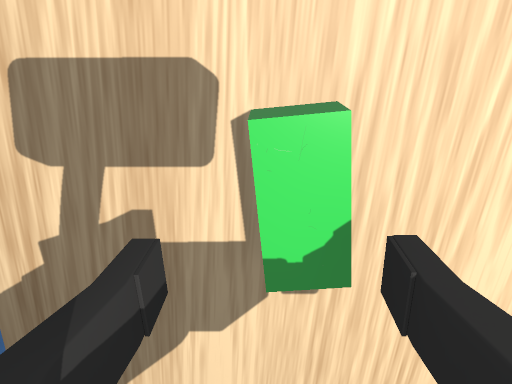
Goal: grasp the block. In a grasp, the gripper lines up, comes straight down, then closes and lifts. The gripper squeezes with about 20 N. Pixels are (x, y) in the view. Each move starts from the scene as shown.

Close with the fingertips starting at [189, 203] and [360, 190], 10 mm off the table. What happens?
It's held firmly, and lifts cleanly.

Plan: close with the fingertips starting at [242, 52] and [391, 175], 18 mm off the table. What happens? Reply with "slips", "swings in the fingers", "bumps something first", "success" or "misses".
slips

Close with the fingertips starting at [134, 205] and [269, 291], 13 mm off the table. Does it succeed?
No

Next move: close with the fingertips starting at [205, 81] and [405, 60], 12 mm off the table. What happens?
The fingers miss it, and close on air.

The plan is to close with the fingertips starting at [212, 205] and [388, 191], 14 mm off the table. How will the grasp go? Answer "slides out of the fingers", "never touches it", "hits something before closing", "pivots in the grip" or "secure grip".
secure grip

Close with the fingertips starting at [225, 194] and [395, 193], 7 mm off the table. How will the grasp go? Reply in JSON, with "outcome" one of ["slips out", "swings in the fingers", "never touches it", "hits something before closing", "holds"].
{"outcome": "holds"}

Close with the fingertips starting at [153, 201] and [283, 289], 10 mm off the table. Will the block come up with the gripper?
No.

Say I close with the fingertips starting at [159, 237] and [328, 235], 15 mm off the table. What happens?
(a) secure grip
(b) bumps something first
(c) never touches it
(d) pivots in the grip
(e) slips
b

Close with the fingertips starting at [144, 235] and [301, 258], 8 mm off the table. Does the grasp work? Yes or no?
No

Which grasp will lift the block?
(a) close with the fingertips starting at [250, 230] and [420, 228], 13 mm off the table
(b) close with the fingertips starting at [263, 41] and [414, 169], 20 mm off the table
(a)
